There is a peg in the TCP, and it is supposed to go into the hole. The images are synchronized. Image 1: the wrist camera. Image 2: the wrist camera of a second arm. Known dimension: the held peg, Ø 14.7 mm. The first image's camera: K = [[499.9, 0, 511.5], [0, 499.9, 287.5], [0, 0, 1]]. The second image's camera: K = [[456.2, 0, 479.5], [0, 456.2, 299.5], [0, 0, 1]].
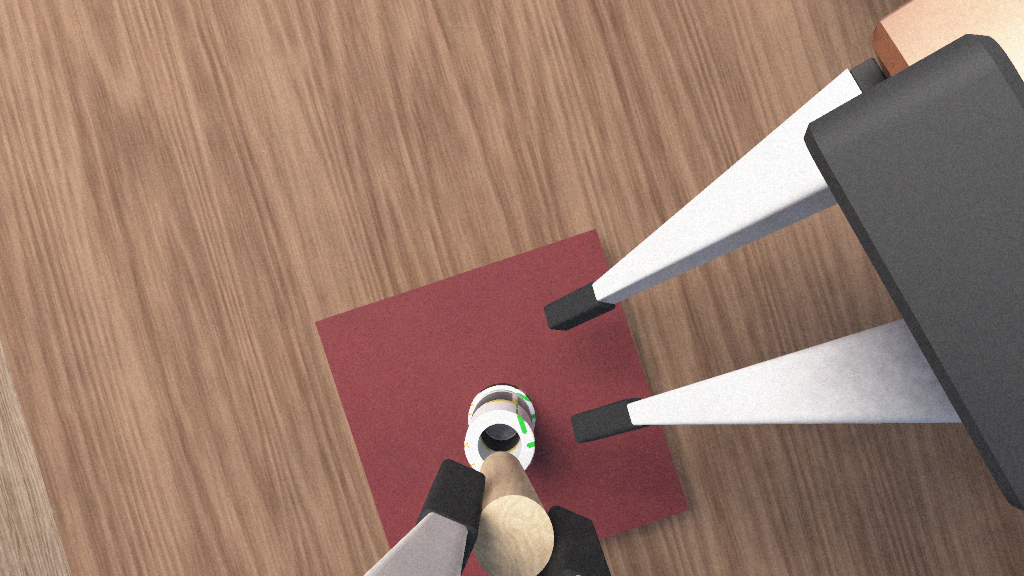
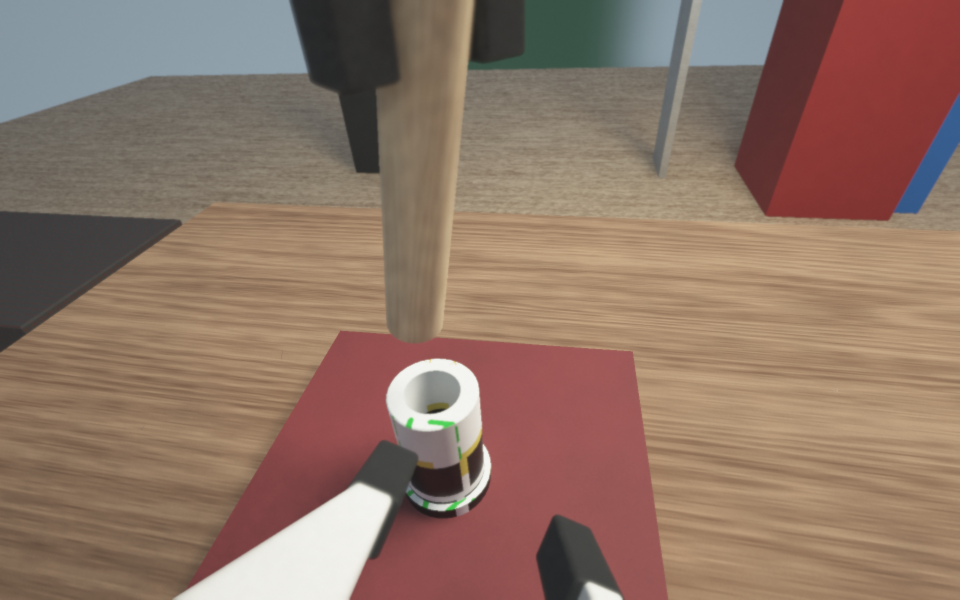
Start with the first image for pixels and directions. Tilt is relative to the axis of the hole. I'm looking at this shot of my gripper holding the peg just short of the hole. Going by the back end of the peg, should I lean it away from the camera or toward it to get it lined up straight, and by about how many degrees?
Away from the camera, 13°

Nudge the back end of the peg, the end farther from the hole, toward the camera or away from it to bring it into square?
Away from it

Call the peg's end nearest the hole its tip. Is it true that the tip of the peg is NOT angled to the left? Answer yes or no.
no

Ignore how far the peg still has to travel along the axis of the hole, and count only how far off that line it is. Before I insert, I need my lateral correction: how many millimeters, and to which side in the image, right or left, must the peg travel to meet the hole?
1.3 mm, left
